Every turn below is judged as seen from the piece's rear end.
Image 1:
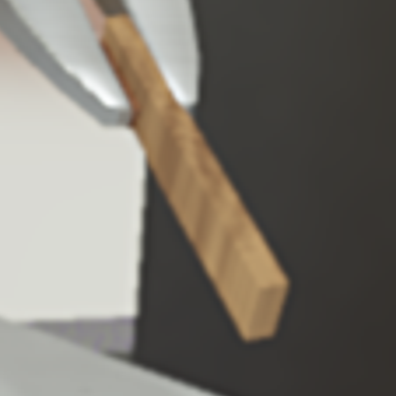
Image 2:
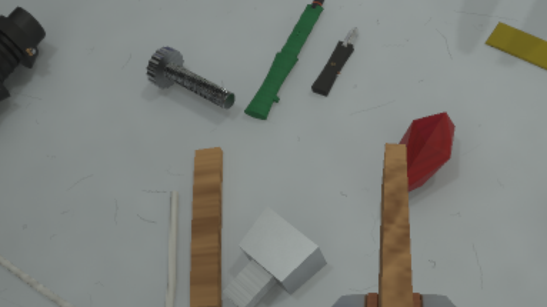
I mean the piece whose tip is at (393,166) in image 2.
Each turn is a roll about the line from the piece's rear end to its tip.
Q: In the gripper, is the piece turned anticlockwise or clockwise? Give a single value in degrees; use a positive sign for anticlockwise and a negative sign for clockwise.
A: -5
